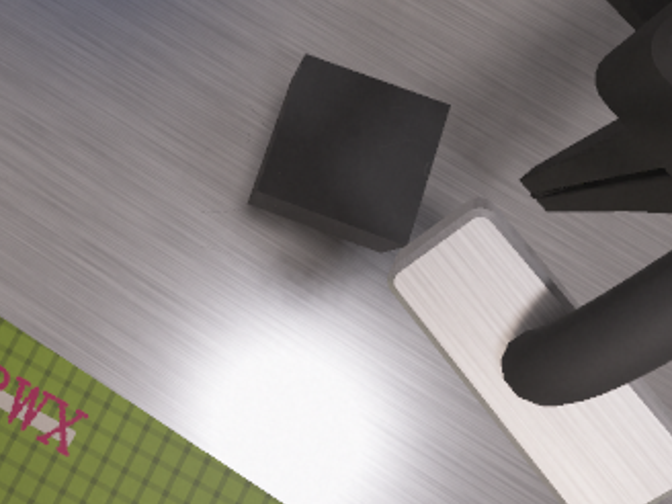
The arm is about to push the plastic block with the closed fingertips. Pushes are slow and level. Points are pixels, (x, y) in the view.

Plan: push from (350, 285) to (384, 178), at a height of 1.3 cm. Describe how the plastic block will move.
It slides, and turns counterclockwise by about 35° (seen from above).
